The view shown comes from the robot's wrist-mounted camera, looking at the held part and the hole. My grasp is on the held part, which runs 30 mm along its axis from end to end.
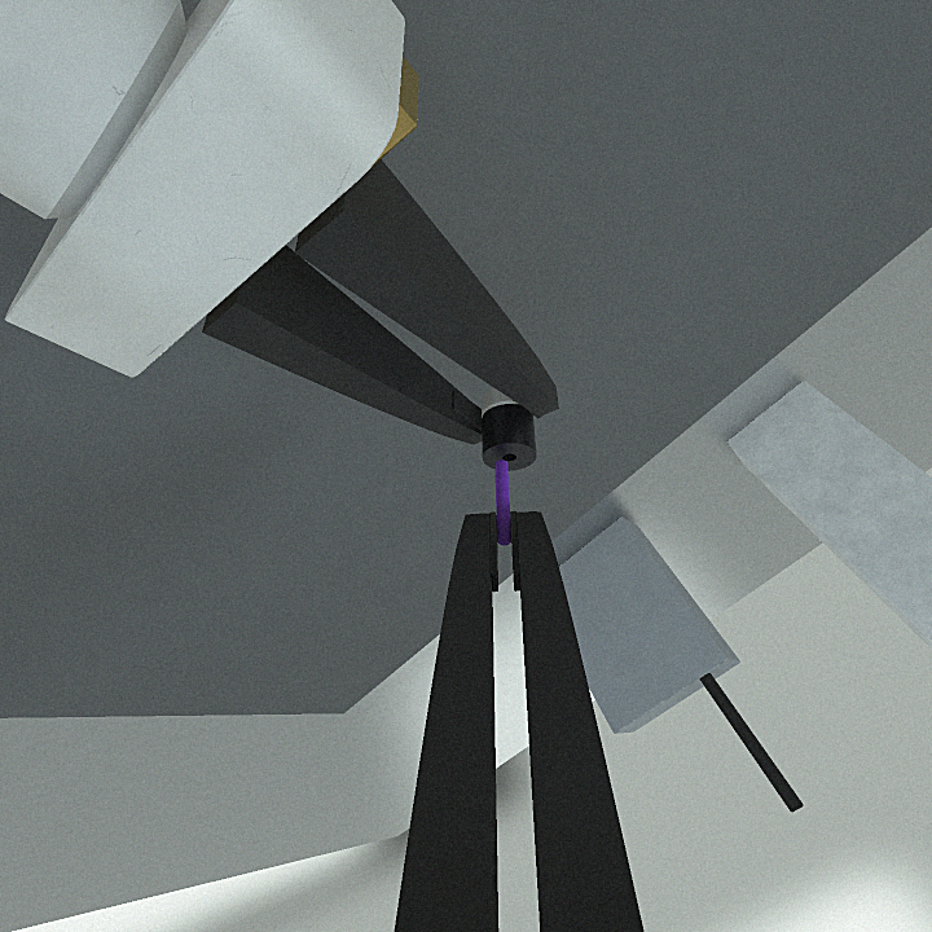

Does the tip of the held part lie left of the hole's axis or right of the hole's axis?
left

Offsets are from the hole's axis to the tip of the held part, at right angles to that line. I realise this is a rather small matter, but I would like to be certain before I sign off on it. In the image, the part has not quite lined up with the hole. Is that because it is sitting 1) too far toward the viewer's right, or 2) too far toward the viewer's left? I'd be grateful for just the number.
2

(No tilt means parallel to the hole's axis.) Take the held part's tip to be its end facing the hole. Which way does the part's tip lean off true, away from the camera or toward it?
Away

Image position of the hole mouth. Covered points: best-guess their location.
(509, 457)

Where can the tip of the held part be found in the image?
(501, 462)

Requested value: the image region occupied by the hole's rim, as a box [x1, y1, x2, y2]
[502, 453, 516, 461]

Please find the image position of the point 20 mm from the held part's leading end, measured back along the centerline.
(503, 514)

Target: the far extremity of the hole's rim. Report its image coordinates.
(509, 461)

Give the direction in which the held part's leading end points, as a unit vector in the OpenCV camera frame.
[0.00, -0.77, 0.63]

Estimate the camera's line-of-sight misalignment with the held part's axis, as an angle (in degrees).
51.1

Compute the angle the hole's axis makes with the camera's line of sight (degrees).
59.3

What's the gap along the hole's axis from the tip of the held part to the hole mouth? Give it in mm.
2 mm

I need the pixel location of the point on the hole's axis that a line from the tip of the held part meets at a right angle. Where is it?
(509, 462)

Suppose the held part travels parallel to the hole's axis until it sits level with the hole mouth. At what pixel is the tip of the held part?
(501, 458)

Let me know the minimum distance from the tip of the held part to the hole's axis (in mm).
3
